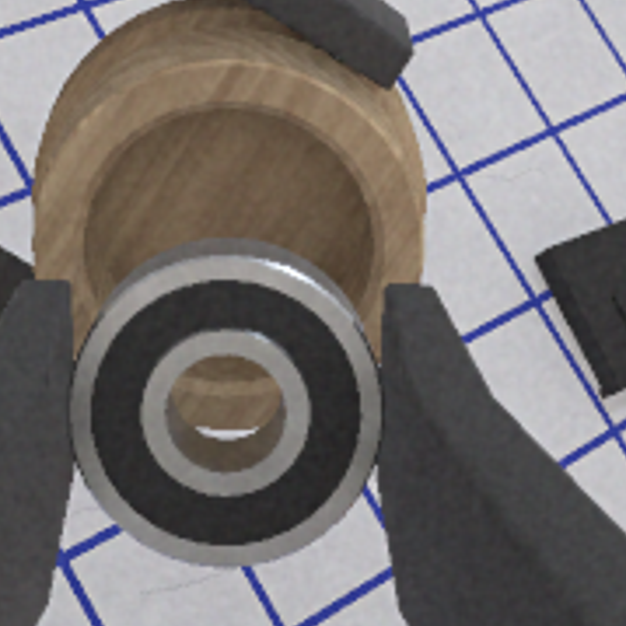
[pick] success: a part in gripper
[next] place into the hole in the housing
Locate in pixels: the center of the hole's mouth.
[228, 252]

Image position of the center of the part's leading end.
[227, 383]

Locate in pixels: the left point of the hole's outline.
[82, 250]

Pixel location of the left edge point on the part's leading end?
[79, 381]

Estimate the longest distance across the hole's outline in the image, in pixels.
291

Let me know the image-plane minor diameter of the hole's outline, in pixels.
273

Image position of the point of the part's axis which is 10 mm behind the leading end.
[225, 408]

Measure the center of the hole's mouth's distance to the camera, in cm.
16.9 cm

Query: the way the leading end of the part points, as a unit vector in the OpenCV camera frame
[0.01, -0.10, 0.99]

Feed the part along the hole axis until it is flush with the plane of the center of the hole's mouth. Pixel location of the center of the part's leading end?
[227, 339]

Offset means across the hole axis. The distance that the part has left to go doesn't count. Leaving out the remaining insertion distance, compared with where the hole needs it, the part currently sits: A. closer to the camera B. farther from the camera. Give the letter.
B

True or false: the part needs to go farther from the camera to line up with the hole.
False

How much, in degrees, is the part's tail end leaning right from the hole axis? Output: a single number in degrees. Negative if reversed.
0

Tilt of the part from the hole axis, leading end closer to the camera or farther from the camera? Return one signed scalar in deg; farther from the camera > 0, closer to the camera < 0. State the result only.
12
